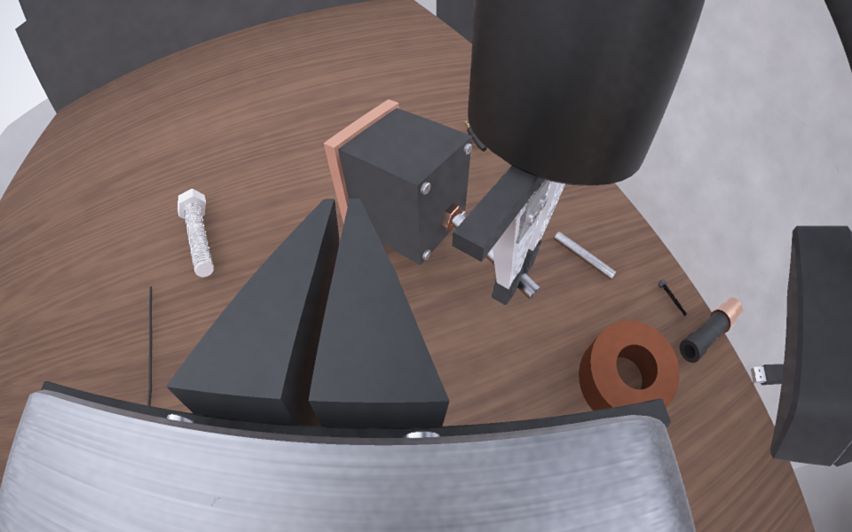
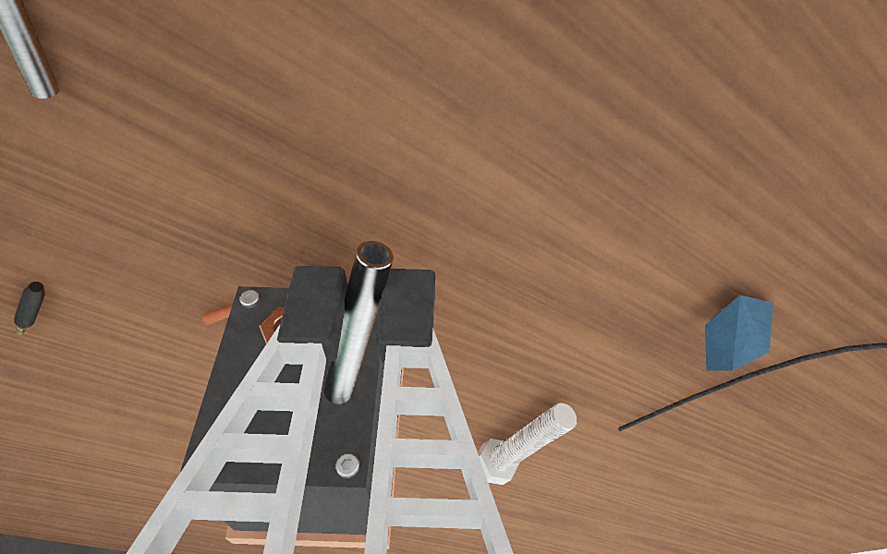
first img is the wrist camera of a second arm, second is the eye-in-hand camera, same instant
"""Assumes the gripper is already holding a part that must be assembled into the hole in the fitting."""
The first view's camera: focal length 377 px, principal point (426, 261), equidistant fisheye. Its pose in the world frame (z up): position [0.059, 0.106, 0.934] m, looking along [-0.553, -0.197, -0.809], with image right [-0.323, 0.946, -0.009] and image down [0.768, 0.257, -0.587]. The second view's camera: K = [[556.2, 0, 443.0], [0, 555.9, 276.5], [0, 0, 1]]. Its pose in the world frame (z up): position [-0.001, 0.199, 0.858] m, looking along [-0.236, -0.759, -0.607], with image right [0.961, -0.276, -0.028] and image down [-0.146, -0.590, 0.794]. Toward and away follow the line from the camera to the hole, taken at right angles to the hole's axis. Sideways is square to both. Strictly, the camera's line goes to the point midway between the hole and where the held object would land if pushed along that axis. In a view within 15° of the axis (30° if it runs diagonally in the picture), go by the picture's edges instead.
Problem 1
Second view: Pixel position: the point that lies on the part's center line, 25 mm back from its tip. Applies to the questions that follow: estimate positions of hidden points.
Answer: (352, 337)
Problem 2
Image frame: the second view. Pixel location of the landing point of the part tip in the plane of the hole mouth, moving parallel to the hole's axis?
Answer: (344, 413)
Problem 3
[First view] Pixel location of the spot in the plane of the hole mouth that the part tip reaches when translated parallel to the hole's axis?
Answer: (434, 207)
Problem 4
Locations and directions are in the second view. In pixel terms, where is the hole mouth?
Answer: (286, 326)
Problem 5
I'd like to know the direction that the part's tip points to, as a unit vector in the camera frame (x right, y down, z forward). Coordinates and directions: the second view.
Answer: [-0.27, 0.64, 0.72]
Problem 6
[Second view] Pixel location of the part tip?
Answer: (338, 391)
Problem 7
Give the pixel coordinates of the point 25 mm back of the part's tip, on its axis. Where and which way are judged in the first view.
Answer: (491, 252)
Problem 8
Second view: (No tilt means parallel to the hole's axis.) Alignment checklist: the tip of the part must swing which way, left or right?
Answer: right
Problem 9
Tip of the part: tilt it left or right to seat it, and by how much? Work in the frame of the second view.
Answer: Right by 15°
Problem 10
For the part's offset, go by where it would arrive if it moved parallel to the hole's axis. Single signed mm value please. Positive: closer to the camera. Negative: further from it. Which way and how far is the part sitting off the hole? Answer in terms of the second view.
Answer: 35
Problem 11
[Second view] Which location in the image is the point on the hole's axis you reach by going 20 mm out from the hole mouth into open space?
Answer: (271, 288)
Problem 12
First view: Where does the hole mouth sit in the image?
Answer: (454, 218)
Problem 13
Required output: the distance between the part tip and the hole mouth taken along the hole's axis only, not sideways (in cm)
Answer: 1.4
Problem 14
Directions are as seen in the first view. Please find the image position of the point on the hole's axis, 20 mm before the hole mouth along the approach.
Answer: (483, 233)
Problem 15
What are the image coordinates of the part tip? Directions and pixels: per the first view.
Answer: (456, 219)
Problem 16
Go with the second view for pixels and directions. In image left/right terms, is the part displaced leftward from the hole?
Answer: No
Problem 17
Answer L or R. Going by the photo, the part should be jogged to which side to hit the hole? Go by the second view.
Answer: L
